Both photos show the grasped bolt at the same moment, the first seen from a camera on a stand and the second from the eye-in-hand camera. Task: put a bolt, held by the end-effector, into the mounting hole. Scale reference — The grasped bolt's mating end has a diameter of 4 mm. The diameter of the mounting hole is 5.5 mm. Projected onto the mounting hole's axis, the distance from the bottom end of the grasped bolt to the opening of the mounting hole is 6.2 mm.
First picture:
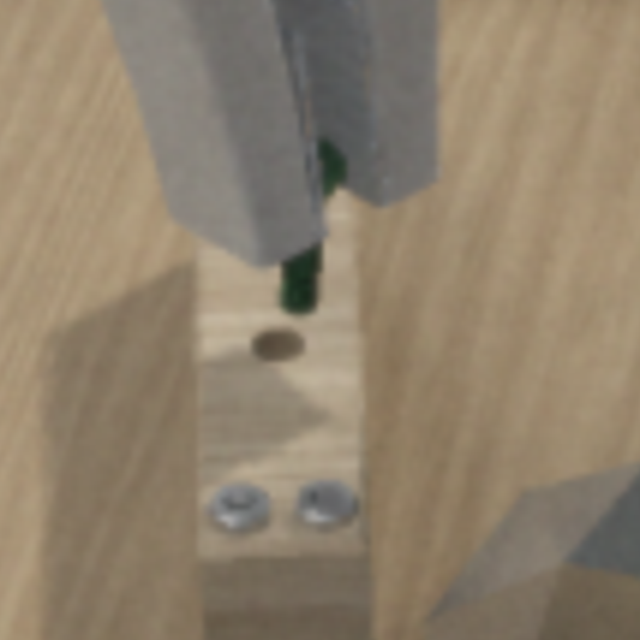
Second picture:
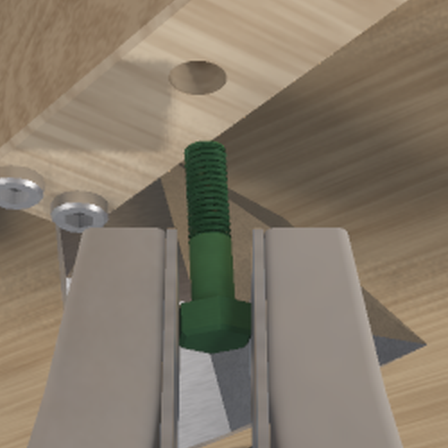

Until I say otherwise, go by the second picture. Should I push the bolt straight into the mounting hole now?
No. Swing the bolt's back end 3.2° left and 5.8° closer to the camera, pivoting on its tip. Shift the bolt 0.7 mm left and 2.7 mm closer to the camera. Then guide it straight in.
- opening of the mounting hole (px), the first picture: [278, 345]
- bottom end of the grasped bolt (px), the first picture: [298, 304]
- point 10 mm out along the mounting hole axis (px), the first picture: [273, 265]
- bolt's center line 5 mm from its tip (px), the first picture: [301, 265]
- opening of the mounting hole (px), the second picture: [197, 78]
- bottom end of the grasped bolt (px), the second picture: [204, 149]
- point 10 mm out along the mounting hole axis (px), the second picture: [196, 167]
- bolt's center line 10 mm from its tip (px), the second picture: [210, 248]
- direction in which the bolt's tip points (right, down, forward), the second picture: [-0.05, -0.87, 0.48]
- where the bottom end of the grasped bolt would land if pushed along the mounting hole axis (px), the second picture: [205, 94]
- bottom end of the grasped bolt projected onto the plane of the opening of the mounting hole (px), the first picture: [300, 355]
